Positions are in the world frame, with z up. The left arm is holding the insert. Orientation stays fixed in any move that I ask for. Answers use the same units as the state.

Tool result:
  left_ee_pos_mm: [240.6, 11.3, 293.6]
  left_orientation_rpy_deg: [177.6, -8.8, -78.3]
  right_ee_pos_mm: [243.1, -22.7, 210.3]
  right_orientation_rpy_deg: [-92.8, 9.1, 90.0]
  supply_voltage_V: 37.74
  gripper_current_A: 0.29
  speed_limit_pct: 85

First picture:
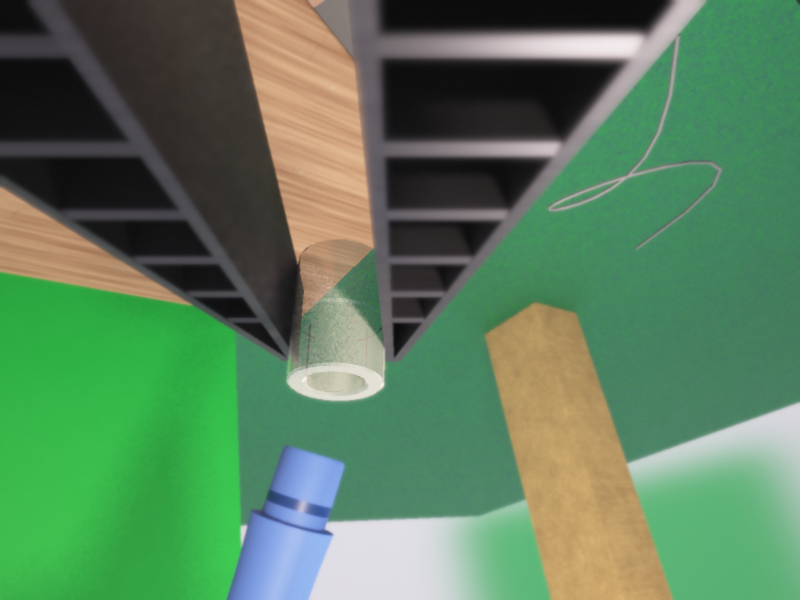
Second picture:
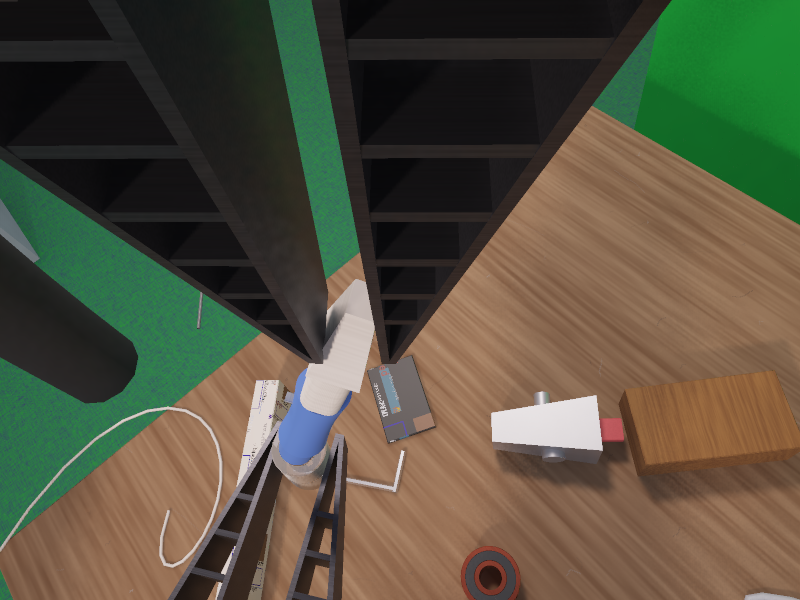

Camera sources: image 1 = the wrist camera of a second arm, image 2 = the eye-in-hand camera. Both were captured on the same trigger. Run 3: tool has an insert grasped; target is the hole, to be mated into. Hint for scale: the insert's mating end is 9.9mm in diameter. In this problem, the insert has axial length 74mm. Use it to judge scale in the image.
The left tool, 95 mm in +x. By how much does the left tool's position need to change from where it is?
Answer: [95.0, 0.0, 0.0]
